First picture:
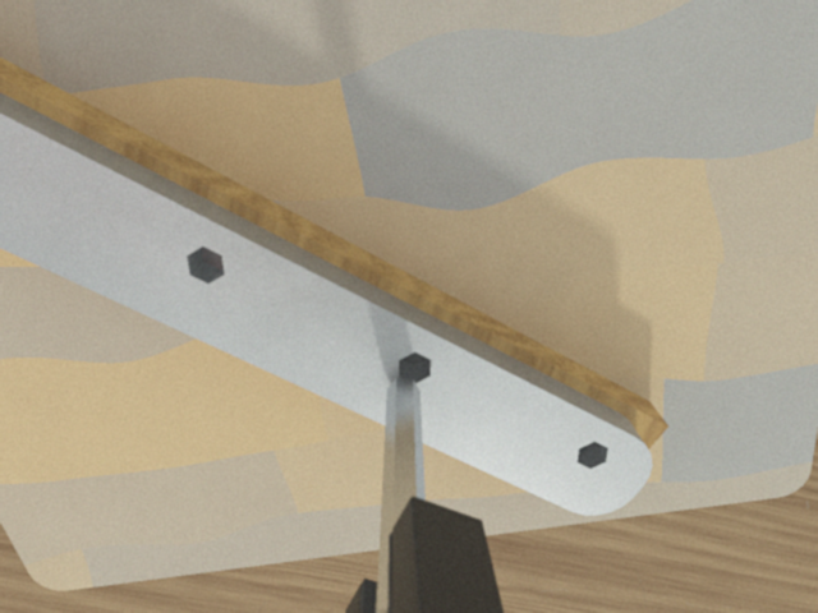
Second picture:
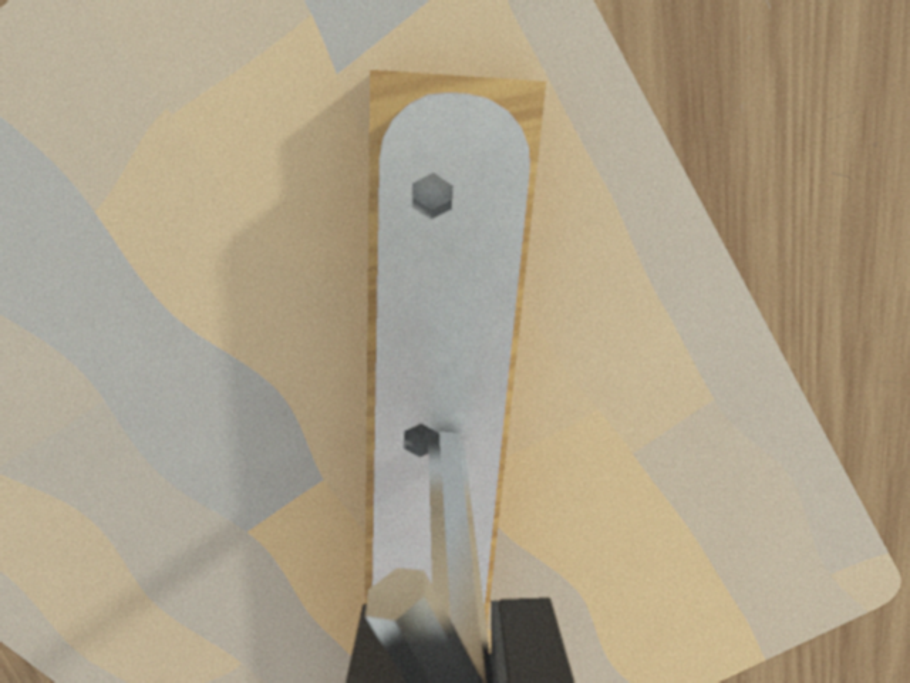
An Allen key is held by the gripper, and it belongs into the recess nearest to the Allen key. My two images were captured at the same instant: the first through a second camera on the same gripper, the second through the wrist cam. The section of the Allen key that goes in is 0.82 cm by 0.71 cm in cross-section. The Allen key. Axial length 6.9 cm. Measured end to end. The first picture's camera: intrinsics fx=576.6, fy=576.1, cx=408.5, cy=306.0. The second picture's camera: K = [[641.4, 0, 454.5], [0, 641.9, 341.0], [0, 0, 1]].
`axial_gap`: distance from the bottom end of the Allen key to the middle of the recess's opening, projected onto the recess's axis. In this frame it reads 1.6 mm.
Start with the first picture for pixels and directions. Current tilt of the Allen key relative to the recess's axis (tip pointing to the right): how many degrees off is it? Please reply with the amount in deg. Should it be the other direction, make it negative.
1

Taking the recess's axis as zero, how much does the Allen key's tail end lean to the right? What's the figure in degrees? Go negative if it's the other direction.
-1

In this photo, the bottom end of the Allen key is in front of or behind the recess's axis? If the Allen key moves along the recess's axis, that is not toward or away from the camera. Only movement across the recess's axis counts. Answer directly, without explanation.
Behind

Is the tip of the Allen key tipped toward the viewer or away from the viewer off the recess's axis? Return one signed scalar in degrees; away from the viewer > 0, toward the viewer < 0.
-2

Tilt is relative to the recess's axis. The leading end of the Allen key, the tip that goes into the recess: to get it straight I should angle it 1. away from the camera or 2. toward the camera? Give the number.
1
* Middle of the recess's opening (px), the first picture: (415, 368)
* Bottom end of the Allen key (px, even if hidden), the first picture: (403, 389)
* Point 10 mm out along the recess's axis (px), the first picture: (416, 389)
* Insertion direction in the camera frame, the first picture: [-0.02, -0.39, 0.92]
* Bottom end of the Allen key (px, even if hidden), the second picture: (446, 445)
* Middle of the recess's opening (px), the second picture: (420, 440)
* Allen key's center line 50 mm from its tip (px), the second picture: (459, 623)
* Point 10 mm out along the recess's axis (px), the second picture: (419, 465)
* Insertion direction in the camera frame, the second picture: [-0.02, -0.39, 0.92]
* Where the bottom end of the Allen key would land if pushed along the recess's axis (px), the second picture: (446, 441)
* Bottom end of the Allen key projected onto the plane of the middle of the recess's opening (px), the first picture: (403, 386)
